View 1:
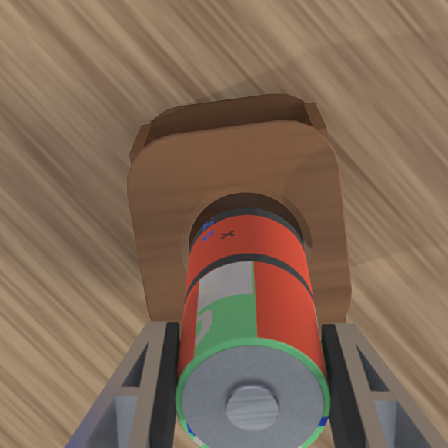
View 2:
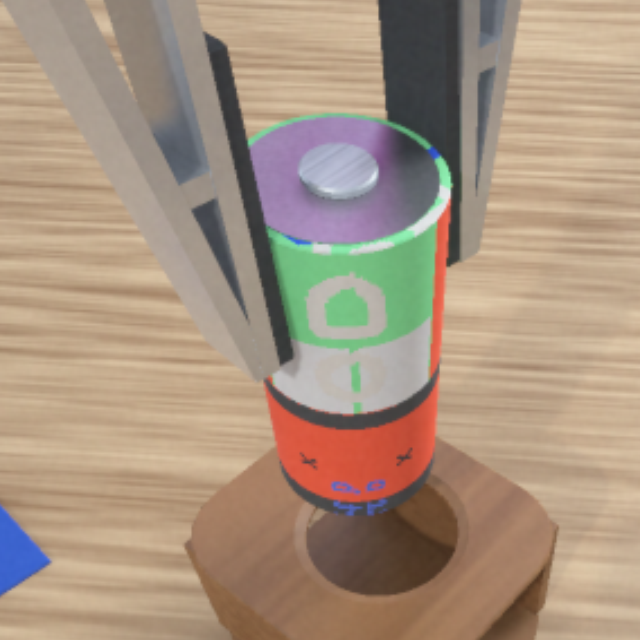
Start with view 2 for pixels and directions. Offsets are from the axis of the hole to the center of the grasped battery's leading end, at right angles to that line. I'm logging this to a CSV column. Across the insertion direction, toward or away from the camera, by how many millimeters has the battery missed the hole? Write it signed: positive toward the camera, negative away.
-3.5
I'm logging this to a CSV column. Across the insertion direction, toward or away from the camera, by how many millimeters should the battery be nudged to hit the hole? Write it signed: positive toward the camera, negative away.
3.5
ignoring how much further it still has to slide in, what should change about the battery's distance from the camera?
make it closer
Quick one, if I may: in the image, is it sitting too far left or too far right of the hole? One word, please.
left
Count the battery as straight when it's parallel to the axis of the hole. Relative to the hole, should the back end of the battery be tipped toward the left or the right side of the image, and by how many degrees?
Toward the left side, 3 degrees
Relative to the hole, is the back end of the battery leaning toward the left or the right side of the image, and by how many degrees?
Toward the right side, 3 degrees
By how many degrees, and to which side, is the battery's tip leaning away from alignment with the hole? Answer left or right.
3 degrees, left
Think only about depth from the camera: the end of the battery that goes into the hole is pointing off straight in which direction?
Away from the camera
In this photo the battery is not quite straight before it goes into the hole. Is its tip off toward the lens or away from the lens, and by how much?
Away from the lens, 4°
